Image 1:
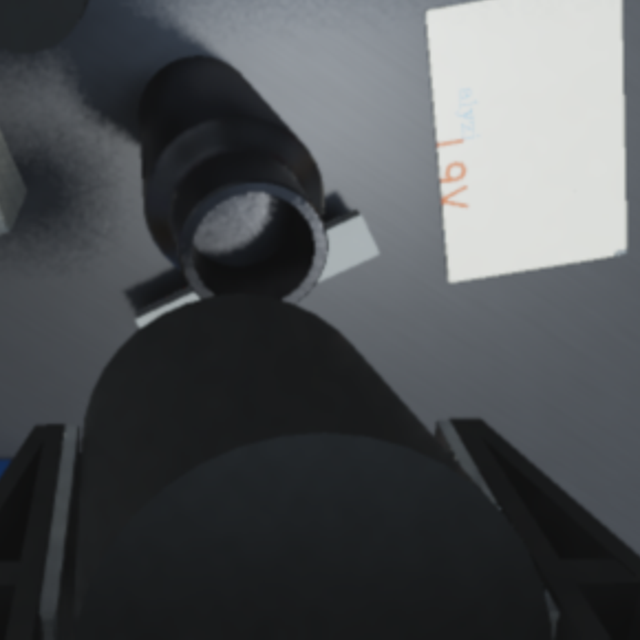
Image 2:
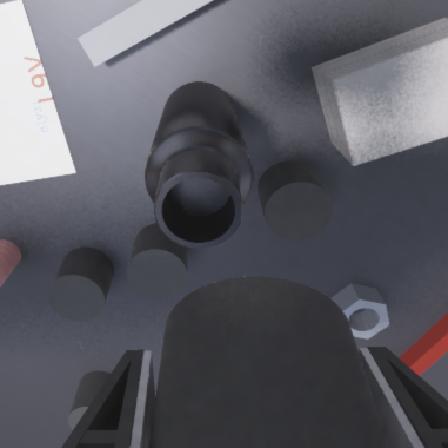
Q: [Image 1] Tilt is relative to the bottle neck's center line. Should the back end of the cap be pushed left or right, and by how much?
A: Left, 5°
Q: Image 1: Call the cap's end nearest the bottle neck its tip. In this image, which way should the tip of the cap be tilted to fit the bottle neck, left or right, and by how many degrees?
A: Right, 5 degrees
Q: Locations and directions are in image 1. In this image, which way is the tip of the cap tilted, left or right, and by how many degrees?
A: Left, 5 degrees
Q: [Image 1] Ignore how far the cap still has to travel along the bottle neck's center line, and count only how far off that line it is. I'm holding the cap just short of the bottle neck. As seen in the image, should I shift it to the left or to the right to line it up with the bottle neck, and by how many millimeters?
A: To the right, 9 mm
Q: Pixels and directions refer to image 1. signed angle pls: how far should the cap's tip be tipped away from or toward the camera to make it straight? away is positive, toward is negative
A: -8°
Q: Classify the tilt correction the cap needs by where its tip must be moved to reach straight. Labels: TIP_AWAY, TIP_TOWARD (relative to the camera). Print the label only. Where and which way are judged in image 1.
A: TIP_TOWARD
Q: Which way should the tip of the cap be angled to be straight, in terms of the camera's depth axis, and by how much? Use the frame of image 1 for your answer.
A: Toward the camera, 8°
